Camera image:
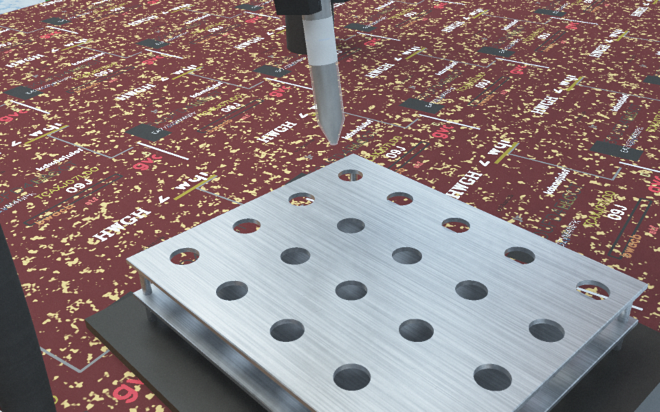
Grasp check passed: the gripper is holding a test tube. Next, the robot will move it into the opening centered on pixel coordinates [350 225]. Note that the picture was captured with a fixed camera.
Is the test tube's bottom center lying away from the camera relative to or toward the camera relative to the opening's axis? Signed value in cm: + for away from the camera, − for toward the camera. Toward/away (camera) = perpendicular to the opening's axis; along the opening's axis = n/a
1.58
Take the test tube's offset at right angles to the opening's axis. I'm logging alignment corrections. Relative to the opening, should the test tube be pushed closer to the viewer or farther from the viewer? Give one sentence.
It should be pushed closer to the viewer.
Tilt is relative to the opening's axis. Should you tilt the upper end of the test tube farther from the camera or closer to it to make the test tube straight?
closer
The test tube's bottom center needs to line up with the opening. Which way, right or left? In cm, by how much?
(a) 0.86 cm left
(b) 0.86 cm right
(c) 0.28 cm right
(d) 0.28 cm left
b
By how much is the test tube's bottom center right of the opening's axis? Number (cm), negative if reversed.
-0.86
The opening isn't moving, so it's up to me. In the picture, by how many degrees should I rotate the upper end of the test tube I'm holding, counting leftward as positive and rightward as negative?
-6°
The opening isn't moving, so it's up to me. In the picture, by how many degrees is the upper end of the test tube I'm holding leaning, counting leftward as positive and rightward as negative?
6°
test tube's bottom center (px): (333, 144)
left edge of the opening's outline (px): (336, 225)
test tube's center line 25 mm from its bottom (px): (328, 98)
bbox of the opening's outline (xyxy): [336, 218, 364, 233]
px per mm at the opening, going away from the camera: 1.0
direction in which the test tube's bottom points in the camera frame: [0.12, 0.90, 0.42]
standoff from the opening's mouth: 4.12 cm
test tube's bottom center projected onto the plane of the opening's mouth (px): (335, 210)
